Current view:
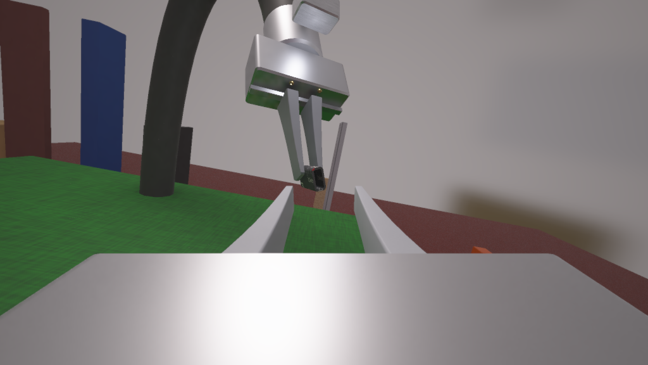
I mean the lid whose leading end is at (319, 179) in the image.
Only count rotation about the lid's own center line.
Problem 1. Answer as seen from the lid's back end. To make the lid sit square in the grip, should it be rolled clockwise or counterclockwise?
counterclockwise
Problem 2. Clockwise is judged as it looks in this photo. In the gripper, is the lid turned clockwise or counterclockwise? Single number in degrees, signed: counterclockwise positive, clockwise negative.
17
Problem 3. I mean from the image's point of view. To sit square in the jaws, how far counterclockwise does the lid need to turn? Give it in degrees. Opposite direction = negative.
-17
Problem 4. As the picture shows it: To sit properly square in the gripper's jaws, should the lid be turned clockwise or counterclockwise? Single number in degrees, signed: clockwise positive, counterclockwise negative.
17
